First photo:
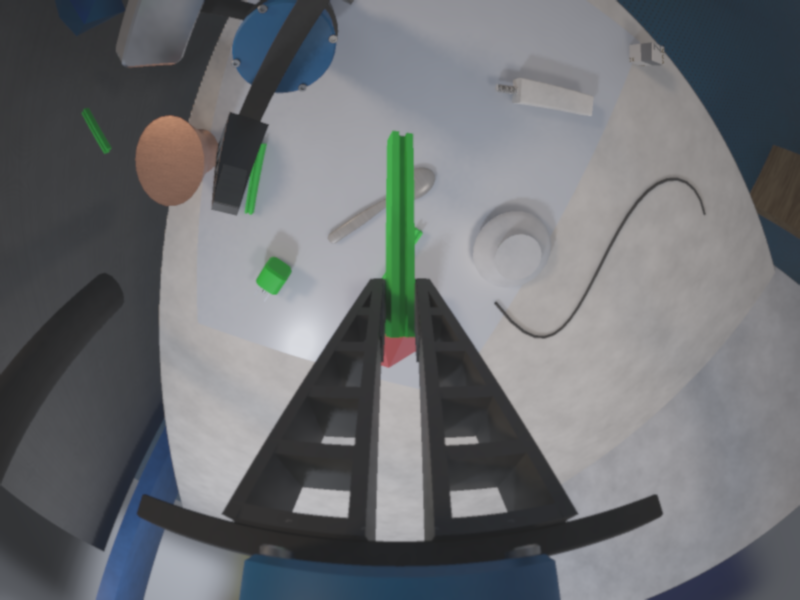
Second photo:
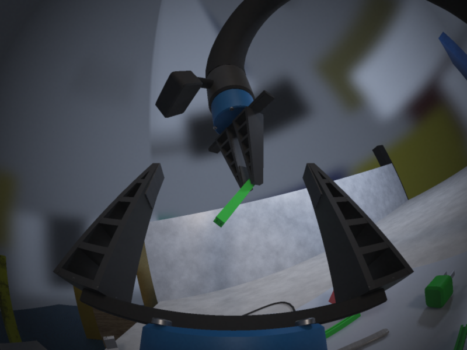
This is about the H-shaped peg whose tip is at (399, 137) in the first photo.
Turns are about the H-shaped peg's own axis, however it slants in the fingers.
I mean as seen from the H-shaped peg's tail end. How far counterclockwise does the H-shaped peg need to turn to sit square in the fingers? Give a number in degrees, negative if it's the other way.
17
